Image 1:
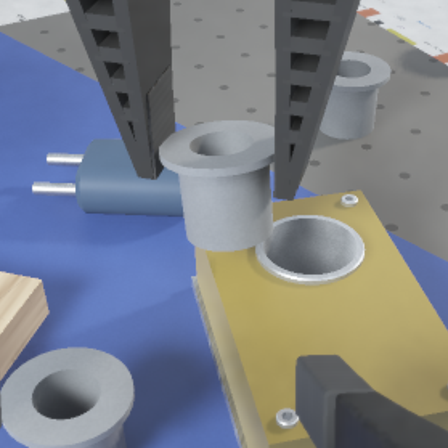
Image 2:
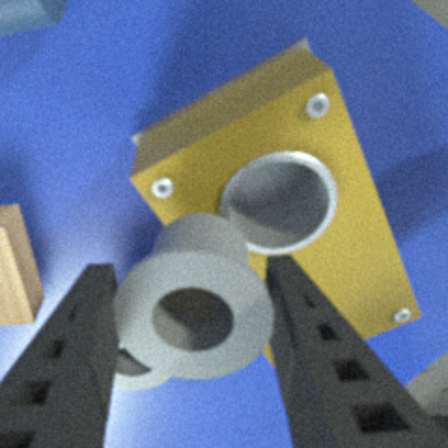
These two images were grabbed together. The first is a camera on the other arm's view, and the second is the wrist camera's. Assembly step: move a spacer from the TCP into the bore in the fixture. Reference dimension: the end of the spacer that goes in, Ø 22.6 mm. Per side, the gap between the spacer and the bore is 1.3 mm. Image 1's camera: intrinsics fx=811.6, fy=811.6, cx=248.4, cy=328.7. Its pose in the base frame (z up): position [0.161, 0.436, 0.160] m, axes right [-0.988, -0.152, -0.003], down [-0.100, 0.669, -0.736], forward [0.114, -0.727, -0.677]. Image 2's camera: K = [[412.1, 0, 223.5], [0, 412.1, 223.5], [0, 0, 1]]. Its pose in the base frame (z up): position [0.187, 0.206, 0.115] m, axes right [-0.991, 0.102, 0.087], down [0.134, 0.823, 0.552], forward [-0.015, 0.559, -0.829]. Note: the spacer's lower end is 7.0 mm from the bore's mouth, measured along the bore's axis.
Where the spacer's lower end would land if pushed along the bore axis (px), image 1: (230, 251)
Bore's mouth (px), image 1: (310, 245)
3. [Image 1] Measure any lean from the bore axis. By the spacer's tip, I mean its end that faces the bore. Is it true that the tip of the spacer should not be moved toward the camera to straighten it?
Yes
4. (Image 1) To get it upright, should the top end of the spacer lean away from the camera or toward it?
toward
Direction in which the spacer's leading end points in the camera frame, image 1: [0.07, 0.82, 0.57]
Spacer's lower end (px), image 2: (201, 255)
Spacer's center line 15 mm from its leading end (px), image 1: (224, 176)
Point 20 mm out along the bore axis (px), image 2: (299, 258)
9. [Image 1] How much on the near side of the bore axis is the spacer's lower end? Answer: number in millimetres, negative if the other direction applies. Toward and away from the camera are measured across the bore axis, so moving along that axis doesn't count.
3
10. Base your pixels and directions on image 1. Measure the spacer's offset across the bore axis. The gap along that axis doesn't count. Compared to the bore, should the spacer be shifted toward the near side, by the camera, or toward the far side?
Toward the far side, 3 mm.
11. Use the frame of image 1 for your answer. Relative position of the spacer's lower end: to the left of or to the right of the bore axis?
Left
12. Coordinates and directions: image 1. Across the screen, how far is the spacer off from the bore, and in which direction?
21 mm to the left
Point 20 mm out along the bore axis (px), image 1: (313, 180)
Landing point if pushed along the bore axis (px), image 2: (200, 238)
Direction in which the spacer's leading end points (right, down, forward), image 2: [0.02, -0.45, 0.89]
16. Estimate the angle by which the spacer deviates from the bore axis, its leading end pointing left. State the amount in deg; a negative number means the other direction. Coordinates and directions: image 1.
-4
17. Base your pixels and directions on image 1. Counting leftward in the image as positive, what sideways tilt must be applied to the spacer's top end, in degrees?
-4°
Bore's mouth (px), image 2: (279, 208)
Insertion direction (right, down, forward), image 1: [0.00, 0.74, 0.68]
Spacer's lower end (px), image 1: (229, 230)
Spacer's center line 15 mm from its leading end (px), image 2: (196, 293)
